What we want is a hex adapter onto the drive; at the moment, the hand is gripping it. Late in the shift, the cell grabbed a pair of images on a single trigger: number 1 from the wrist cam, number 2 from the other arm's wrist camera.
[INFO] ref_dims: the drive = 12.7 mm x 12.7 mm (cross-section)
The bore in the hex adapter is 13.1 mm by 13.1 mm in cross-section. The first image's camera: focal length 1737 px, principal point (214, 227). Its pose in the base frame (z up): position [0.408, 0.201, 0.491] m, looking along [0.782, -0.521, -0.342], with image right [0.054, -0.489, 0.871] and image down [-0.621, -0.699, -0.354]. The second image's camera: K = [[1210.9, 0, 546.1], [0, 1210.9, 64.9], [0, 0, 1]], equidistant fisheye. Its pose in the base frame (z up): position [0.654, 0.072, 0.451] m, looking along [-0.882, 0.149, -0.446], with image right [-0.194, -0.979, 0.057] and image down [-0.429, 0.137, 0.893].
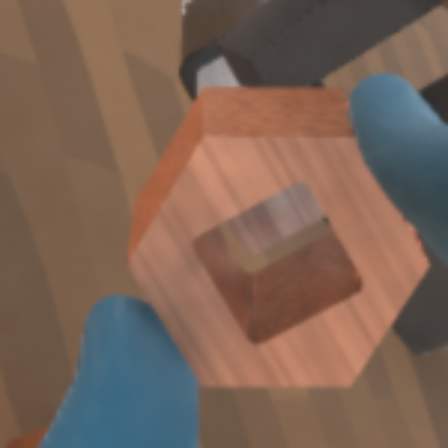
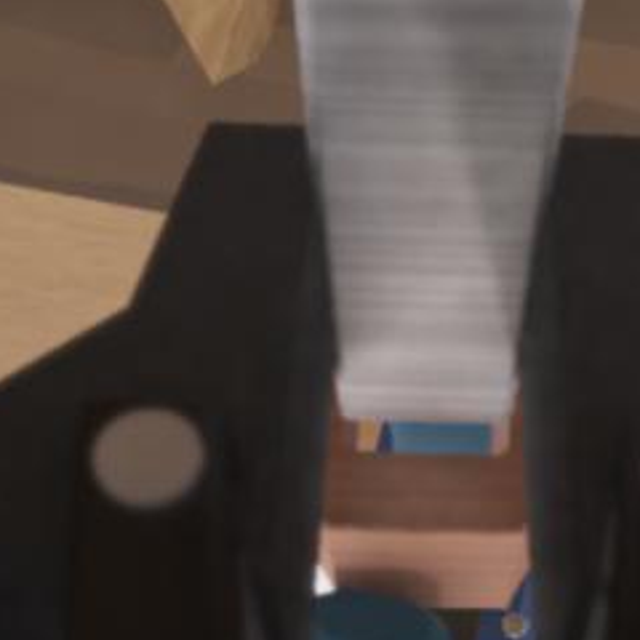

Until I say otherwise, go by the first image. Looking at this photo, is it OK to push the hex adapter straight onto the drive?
Yes. It's lined up and straight, so guide it straight on.
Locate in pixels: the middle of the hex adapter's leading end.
(269, 201)
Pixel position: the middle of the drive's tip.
(268, 187)
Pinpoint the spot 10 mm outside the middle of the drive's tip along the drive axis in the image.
(271, 212)
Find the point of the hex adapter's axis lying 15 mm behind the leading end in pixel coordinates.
(275, 240)
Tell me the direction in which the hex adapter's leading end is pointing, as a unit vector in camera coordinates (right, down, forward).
[-0.01, -0.29, 0.96]
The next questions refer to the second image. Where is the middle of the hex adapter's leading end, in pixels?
(426, 377)
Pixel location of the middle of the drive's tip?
(427, 345)
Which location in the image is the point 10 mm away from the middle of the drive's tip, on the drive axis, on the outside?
(426, 399)
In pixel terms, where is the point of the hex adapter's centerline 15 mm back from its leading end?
(424, 447)
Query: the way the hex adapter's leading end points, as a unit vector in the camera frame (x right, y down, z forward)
[0.10, -0.64, -0.76]
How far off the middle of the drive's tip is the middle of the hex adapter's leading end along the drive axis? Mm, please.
5.7 mm
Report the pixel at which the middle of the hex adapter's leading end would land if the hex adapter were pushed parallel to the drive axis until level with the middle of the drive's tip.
(427, 345)
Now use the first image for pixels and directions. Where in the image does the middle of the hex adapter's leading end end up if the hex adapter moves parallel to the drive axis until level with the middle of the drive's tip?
(267, 187)
